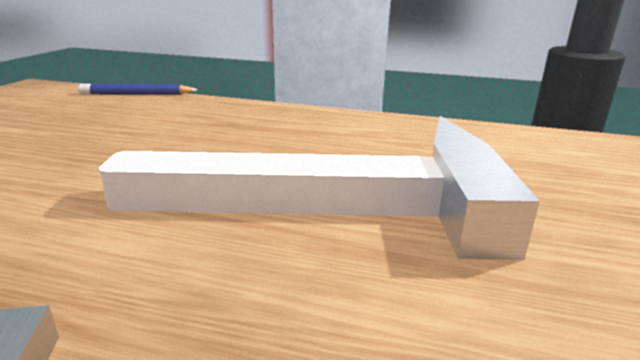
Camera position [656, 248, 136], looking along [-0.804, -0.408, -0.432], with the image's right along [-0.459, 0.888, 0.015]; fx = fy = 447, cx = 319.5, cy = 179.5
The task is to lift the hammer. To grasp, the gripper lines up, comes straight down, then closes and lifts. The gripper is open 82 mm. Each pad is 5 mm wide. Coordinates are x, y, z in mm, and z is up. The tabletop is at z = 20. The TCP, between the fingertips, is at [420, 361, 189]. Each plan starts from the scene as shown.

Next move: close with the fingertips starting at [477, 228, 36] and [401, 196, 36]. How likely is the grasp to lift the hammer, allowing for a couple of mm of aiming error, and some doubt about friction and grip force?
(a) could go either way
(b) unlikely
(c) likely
b

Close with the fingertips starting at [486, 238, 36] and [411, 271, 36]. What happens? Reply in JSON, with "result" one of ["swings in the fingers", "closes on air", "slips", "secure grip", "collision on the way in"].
{"result": "slips"}

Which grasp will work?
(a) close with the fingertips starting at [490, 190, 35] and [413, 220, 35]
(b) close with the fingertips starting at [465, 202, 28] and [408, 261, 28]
(b)

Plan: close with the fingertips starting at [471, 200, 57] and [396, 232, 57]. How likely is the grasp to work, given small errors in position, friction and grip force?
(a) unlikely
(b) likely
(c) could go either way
a

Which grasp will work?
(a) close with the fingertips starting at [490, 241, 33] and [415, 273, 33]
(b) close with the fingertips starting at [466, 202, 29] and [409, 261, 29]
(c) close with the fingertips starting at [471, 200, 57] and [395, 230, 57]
(b)

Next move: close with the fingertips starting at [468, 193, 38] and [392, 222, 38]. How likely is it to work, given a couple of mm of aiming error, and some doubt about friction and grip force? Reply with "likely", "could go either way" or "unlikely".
could go either way

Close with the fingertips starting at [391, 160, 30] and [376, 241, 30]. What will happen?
It swings in the fingers, since they grip too far from its center of mass.
